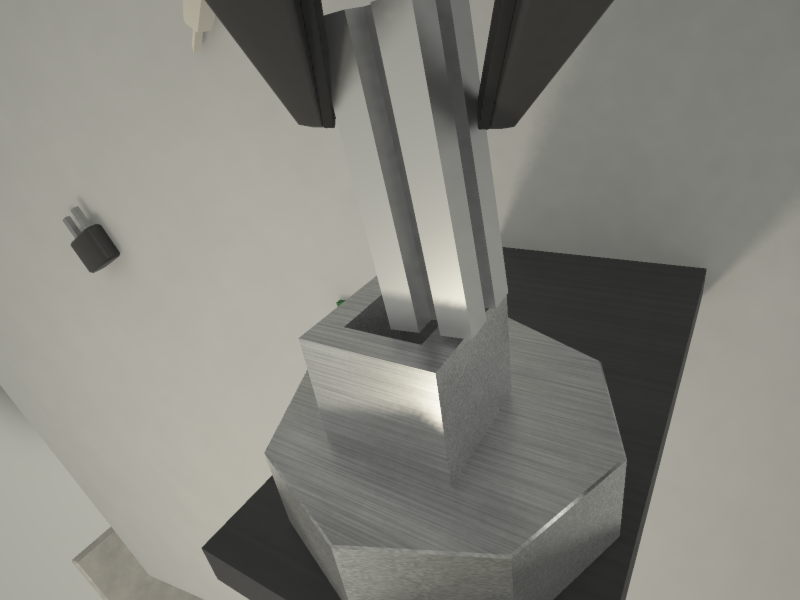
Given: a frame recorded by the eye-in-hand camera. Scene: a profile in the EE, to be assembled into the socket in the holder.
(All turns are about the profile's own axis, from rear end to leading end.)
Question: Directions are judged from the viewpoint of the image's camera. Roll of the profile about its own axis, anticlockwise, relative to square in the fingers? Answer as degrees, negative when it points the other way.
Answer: -31
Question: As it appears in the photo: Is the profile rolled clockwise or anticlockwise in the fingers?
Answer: Clockwise
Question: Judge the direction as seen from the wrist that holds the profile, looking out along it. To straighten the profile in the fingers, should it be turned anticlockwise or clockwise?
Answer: Anticlockwise
